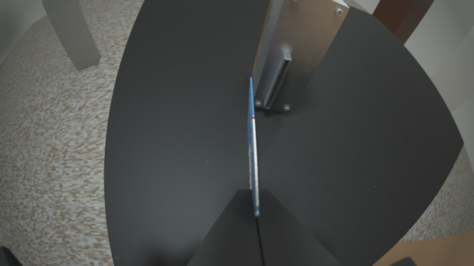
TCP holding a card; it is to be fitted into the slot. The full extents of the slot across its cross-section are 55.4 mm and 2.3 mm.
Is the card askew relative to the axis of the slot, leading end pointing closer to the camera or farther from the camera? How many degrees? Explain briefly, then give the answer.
If it were straight, the card would be seen about 53° from end-on
It's seen about 48° from end-on
Its tail end leans 53 - 48 = 5° closer to the camera, so its leading end points farther from the camera
Answer: farther, 5°

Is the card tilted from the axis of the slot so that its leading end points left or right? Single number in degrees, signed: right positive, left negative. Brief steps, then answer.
Leading end at x=249, y=104
50 mm back along its center line: x=251, y=163
If it were straight, that would be at x=245, y=166
The difference has a component of 6.6 px right
At about 1.57 px/mm, that's 6.6 / 1.57 = 4.2 mm
Its tail end leans asin(4.2 / 50) = 5° that way, so its leading end points left
Answer: -5

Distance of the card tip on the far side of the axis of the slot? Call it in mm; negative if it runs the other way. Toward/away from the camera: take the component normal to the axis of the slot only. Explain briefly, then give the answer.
Leading end at x=249, y=104, slot at x=276, y=87
Gap along the axis ≈ 9.1 mm
Pushed straight in, it lands at x=249, y=95
Its miss has a component of 7.5 px farther from the camera
Scale that way ≈ 0.84 px/mm
Offset = 7.5 / 0.84 = 8.9 mm
Answer: 8.9

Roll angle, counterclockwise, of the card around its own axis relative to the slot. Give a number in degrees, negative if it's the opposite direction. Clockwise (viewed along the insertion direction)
7

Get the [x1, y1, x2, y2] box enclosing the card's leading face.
[247, 78, 251, 123]

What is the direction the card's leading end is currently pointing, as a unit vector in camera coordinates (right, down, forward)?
[0.00, -0.83, 0.55]

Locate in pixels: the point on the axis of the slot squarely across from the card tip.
x=276, y=97
